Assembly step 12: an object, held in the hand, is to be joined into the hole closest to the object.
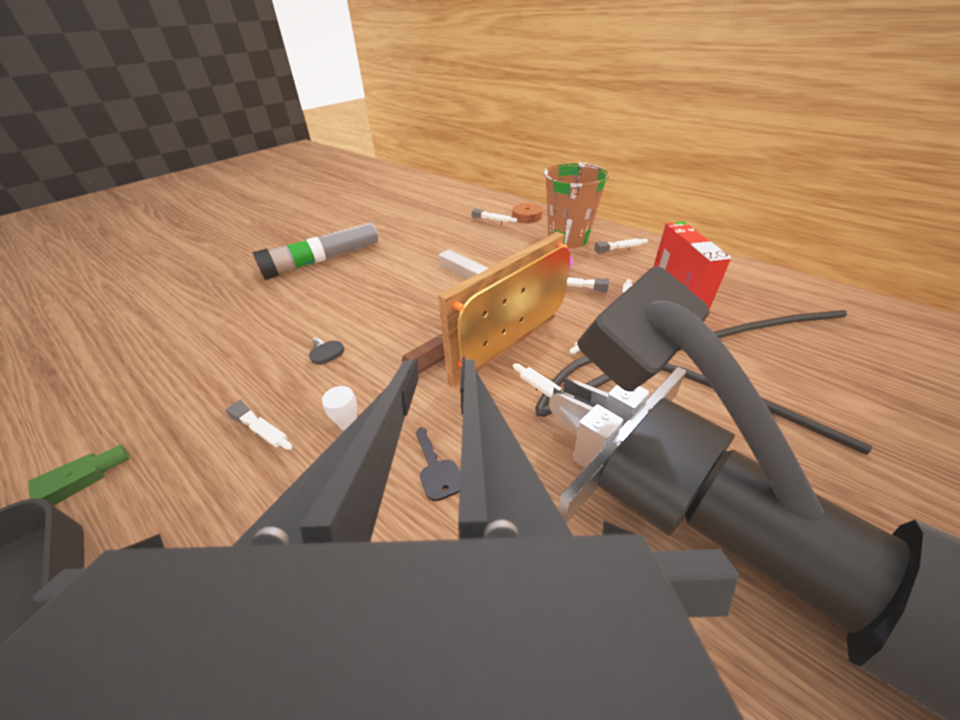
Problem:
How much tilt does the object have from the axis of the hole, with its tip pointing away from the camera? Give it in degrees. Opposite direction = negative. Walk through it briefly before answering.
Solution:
If it were straight, the object would be seen about 62° from end-on
It's seen about 63° from end-on
Its tail end leans 63 - 62 = 1° away from the camera, so its tip points towards the camera
So: -1
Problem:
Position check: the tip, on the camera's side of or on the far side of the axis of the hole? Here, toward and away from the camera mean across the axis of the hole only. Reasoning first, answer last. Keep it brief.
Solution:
Tip at (514, 365), hole at (485, 343)
Gap along the axis ≈ 27.1 mm
Pushed straight in, it lands at (486, 347)
Its miss has a component of 2.9 px away from the camera
Scale that way ≈ 0.75 px/mm
Offset = 2.9 / 0.75 = 3.9 mm
So: far side
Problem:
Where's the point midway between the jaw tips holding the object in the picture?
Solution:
(557, 394)
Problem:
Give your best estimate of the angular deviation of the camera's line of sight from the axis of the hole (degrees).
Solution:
57
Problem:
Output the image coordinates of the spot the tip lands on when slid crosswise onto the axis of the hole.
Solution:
(513, 361)
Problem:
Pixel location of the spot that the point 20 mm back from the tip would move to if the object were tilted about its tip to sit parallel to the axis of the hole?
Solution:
(536, 379)
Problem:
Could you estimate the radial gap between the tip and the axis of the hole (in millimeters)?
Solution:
4.5
